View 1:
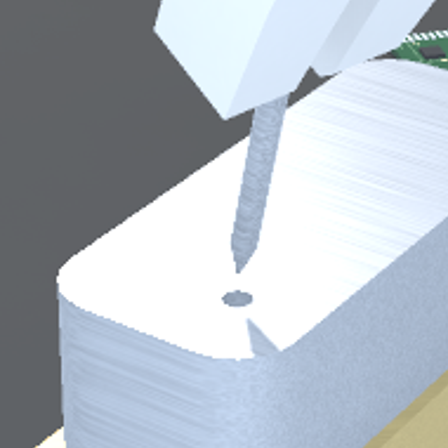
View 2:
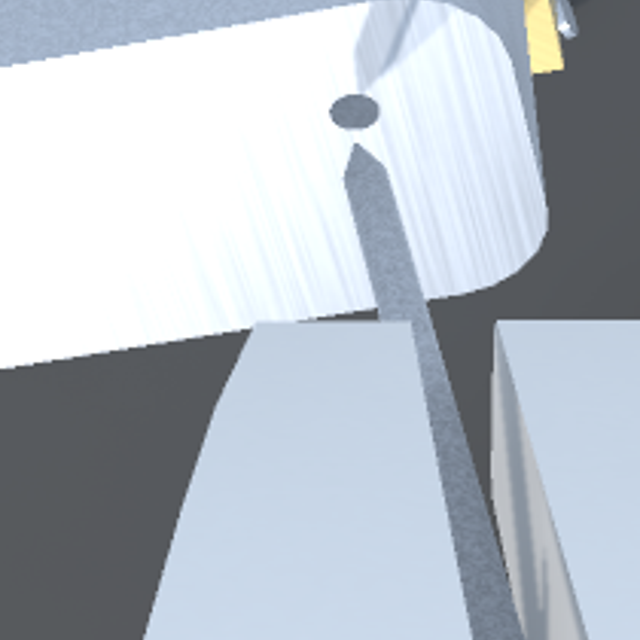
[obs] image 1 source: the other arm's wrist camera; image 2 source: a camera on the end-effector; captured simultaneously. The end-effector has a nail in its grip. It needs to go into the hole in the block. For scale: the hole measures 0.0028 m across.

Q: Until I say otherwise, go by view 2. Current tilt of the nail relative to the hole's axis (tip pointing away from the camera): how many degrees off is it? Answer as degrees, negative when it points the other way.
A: 16

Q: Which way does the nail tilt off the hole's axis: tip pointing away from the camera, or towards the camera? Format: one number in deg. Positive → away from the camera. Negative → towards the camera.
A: 16
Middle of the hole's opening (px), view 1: x=237, y=298
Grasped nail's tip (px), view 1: x=238, y=272
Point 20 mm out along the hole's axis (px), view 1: x=243, y=84
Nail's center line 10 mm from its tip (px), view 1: x=254, y=188
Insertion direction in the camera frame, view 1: [0.02, 0.76, 0.65]
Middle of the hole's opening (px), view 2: x=354, y=112
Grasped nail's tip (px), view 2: x=356, y=145
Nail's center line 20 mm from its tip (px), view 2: x=412, y=345
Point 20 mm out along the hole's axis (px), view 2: x=367, y=391
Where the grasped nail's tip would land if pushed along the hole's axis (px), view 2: x=354, y=112
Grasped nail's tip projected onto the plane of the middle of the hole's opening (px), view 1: x=237, y=298
